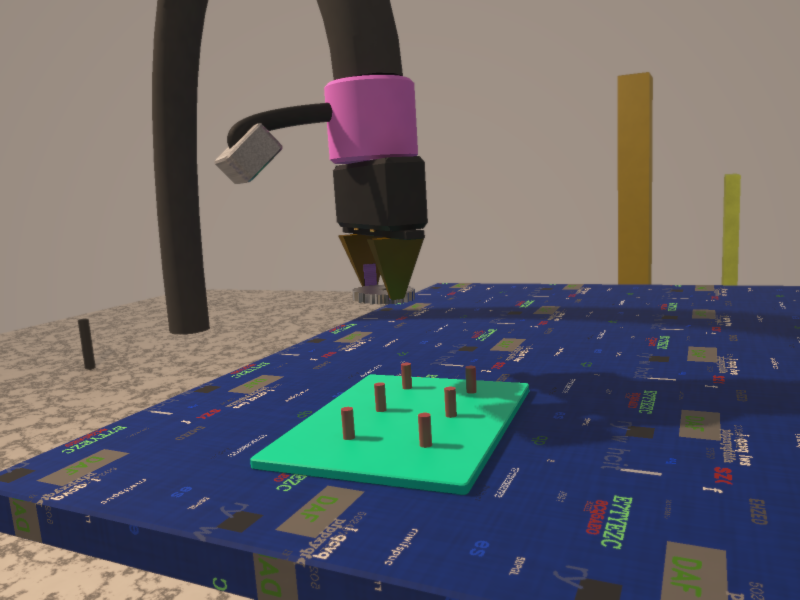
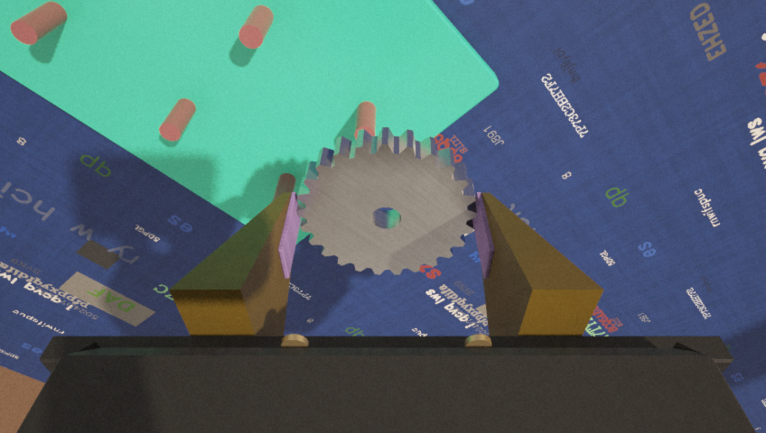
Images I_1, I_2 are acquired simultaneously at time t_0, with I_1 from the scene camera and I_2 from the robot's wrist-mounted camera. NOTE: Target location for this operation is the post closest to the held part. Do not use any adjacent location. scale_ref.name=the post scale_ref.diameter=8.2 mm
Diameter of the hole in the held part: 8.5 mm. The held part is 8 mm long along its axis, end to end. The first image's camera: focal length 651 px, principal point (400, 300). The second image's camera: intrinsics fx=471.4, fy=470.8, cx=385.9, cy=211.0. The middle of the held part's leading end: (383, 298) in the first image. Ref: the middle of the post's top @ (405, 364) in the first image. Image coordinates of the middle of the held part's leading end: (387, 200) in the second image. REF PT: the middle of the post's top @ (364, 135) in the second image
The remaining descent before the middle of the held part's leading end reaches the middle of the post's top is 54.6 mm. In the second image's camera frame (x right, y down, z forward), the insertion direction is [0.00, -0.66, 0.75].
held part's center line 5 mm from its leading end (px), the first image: (383, 292)
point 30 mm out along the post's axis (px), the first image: (403, 328)
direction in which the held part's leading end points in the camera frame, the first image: [0.01, 0.98, 0.18]
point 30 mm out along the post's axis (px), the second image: (362, 181)
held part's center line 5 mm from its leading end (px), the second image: (386, 211)
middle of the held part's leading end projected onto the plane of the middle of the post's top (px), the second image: (386, 108)
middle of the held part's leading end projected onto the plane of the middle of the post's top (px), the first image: (388, 364)
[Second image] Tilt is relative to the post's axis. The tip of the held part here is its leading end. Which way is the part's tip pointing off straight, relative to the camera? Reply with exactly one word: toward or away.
toward
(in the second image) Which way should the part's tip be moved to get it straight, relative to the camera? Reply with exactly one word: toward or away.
away
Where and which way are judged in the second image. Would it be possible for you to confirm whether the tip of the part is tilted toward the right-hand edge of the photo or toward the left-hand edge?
It is tilted toward the right-hand edge.
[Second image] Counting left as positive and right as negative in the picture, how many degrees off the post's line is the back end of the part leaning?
2°
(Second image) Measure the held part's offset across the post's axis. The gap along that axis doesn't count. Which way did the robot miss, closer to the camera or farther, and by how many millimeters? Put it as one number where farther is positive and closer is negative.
-12.3 mm
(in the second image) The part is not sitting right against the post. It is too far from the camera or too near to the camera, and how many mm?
Too near to the camera, by 12.3 mm.
